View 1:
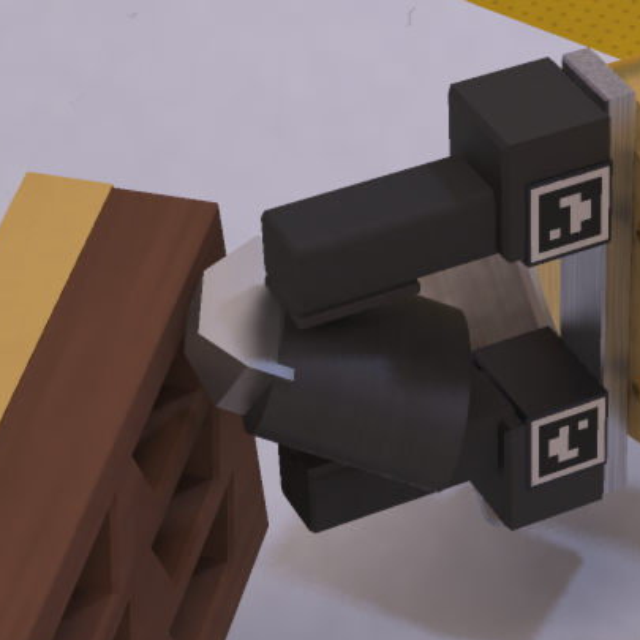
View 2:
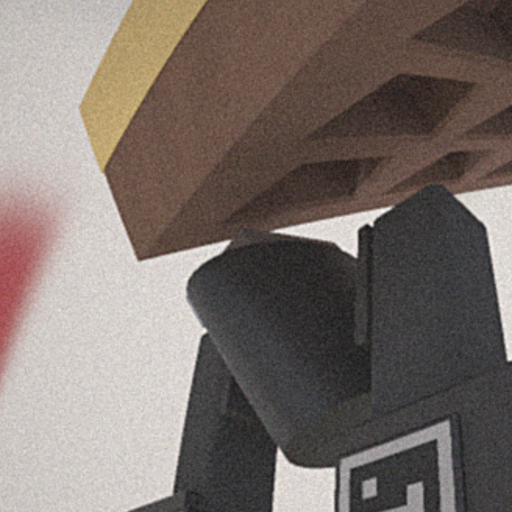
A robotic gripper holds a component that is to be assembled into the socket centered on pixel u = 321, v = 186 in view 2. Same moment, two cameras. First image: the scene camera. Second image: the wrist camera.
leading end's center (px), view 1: [193, 316]
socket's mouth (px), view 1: [175, 408]
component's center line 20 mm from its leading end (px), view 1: [303, 351]
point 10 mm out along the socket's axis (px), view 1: [231, 417]
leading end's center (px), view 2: [256, 245]
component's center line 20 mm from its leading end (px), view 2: [305, 310]
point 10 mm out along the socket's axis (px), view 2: [344, 231]
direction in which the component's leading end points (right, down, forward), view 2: [-0.57, -0.65, 0.50]
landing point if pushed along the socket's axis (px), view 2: [250, 232]
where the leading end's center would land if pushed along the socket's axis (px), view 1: [176, 313]
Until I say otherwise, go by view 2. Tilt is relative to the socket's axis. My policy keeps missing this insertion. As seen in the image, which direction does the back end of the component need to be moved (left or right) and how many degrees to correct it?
Left, 10 degrees
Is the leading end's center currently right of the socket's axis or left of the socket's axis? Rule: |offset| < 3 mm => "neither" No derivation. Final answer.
left
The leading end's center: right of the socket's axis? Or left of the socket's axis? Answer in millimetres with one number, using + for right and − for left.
-16.4
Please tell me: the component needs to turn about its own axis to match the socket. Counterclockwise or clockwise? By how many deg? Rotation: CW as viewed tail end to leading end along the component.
8° counterclockwise
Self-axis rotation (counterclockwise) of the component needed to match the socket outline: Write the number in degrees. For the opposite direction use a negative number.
+8
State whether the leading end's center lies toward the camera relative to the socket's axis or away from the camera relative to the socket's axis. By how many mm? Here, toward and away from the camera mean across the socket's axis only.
6.9 mm away
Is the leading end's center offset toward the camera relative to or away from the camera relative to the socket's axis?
away
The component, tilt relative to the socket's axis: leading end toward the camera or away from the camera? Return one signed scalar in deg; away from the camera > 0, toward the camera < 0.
+28
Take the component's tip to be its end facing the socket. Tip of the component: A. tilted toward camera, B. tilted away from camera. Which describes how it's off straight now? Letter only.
B
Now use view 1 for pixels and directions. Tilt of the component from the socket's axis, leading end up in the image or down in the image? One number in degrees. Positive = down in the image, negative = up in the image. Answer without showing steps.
-9
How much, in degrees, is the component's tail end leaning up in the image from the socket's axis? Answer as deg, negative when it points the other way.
-9
